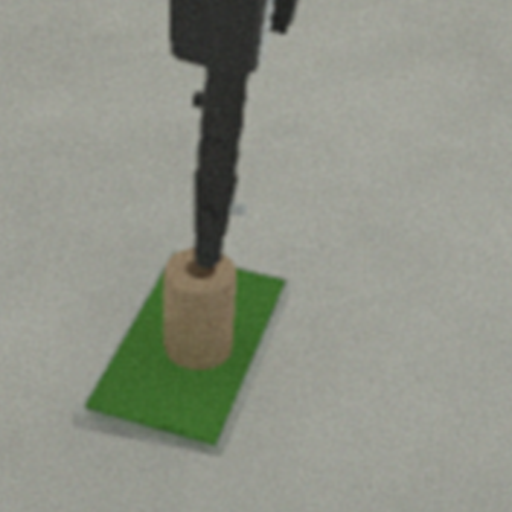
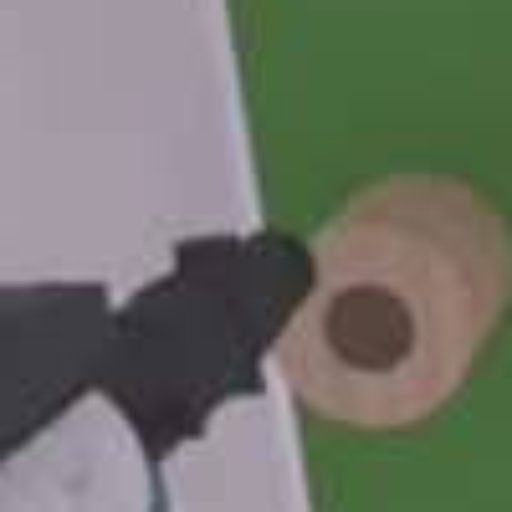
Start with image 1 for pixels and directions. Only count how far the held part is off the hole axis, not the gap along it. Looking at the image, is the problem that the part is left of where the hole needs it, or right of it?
It's right of it.
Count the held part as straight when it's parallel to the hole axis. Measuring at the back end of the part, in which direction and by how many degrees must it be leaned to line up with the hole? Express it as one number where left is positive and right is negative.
+3°
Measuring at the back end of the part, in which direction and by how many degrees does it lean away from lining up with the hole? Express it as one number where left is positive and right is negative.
-3°
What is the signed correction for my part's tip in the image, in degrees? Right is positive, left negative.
3°
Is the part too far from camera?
No
